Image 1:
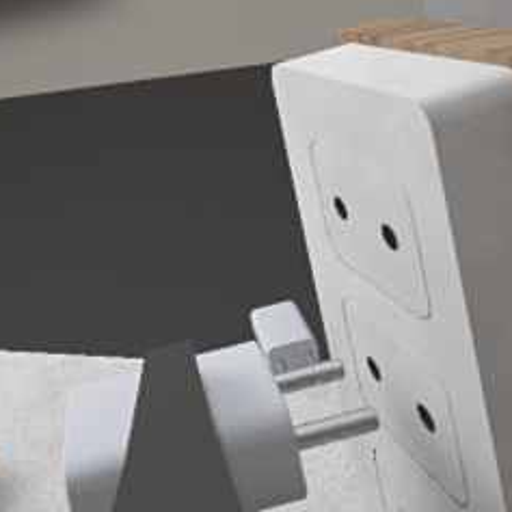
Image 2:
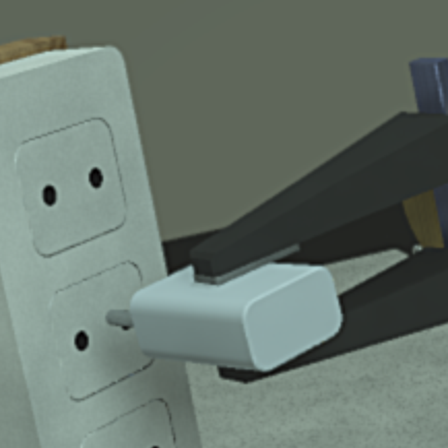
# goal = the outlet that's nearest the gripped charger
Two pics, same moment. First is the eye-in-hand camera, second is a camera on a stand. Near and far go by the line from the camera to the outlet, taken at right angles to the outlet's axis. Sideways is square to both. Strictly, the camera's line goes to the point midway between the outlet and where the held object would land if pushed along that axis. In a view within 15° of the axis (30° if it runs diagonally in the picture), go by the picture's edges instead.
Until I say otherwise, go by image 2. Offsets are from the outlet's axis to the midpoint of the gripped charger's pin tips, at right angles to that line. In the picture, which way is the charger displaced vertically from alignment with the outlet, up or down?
Up
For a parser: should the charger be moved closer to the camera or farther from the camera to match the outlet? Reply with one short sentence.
It should be moved closer to the camera.
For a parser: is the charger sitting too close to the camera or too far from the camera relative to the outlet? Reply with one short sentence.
It is too far from the camera.
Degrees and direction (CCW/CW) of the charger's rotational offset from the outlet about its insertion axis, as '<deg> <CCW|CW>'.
4 CCW
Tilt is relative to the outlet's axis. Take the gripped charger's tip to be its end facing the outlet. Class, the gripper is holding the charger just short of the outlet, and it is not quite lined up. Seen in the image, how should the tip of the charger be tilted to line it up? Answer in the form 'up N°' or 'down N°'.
down 3°
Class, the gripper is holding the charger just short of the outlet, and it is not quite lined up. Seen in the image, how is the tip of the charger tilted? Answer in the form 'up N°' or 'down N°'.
up 3°
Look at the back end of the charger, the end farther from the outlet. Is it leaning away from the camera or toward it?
Toward it
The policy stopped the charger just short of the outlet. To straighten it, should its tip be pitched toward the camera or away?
Its tip should be pitched toward the camera.
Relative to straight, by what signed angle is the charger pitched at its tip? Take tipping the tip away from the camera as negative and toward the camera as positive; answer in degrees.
-10°
